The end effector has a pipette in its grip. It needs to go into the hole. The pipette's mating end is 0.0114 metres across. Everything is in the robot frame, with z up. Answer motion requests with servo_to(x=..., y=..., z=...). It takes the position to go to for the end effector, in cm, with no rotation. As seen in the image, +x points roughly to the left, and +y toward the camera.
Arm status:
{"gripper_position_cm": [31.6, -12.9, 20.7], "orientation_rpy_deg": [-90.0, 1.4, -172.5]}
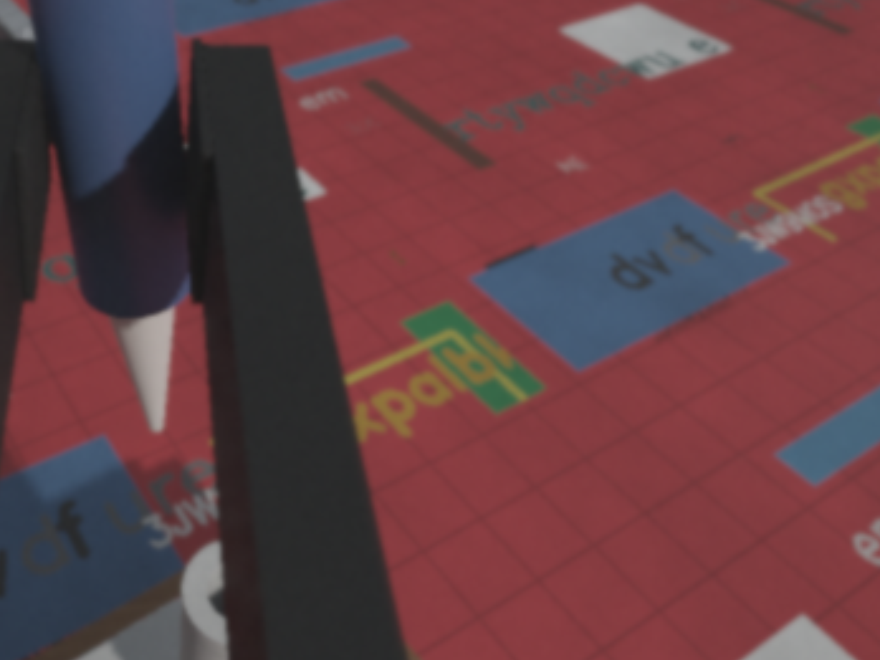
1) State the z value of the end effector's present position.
20.7 cm
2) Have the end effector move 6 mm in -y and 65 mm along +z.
servo_to(x=31.6, y=-13.5, z=27.2)
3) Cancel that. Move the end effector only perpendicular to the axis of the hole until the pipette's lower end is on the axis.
servo_to(x=30.0, y=-12.5, z=20.7)
